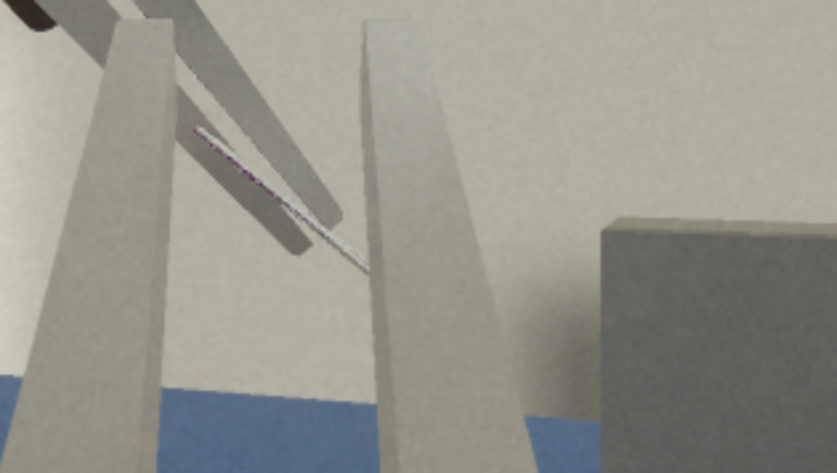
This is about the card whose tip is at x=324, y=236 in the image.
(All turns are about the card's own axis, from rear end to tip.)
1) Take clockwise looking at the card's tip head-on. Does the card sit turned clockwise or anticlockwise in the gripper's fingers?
Anticlockwise
